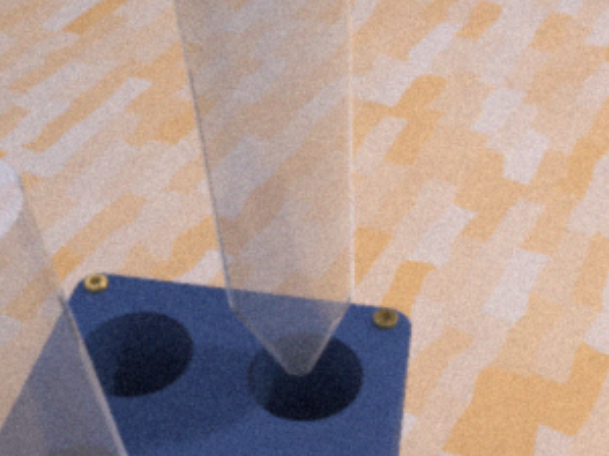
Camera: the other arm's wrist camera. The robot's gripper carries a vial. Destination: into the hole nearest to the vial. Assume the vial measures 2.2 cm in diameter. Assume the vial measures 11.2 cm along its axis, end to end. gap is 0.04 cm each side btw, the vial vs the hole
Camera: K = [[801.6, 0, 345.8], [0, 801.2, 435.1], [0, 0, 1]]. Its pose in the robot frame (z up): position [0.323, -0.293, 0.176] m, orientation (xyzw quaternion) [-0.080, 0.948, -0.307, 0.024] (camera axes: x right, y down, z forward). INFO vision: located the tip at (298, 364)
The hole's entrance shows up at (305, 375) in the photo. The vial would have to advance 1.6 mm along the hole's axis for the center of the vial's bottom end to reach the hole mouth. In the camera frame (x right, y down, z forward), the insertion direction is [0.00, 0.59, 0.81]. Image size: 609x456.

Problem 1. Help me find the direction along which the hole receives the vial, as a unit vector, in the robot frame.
[0.00, 0.00, -1.00]

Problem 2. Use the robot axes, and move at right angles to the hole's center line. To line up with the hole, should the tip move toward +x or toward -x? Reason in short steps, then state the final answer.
Move to the right ≈ 1.2 mm, along [-0.97, -0.25, 0.00]
Move further from the camera ≈ -1.4 mm, along [0.25, -0.97, 0.00]
x: 1.2 × -0.97 + -1.4 × 0.25 = -1.5 mm
Final answer: -x

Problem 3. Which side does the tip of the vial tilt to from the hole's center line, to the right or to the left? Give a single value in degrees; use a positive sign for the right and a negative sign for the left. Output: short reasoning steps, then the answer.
Tip at (298, 364)
50 mm back along its center line: (275, 132)
If it were straight, that would be at (282, 134)
The difference has a component of 6.8 px to the left
At about 7.01 px/mm, that's 6.8 / 7.01 = 1.0 mm
Its top leans asin(1.0 / 50) = 1° that way, so its tip points to the right
Final answer: 1

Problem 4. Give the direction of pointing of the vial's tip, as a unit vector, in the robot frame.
[-0.02, 0.00, -1.00]
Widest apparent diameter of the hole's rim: 117 px
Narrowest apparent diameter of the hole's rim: 89 px
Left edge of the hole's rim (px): (246, 378)
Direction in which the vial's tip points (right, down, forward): [0.02, 0.59, 0.81]
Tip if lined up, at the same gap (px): (304, 369)
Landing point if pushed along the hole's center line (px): (298, 370)
